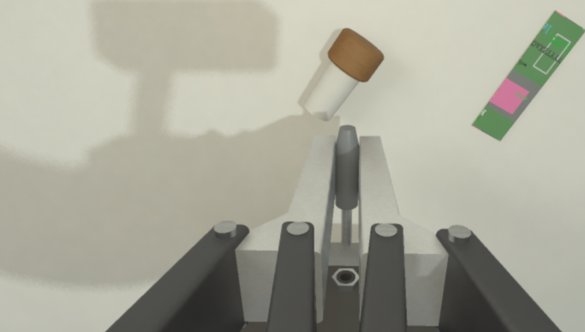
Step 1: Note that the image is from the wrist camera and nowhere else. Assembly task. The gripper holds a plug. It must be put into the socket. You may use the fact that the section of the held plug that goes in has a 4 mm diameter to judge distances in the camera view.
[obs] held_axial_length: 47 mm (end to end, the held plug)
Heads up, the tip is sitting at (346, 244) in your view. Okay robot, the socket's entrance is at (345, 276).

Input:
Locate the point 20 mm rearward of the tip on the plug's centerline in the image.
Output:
(346, 199)
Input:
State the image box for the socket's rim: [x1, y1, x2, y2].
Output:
[340, 272, 351, 281]
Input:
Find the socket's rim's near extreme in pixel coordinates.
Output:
(345, 281)
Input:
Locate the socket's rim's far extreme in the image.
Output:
(345, 272)
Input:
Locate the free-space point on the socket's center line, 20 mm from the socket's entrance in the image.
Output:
(346, 233)
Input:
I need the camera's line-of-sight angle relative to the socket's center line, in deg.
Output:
48.2
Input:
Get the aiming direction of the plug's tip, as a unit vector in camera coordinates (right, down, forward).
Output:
[-0.01, 0.91, 0.42]
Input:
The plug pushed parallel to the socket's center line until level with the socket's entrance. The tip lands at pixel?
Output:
(346, 269)
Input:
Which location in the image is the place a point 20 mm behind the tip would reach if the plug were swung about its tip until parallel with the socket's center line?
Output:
(346, 199)
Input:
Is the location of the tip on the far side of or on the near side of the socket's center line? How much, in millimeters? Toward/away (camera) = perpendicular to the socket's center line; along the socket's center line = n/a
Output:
4.0 mm to the far side
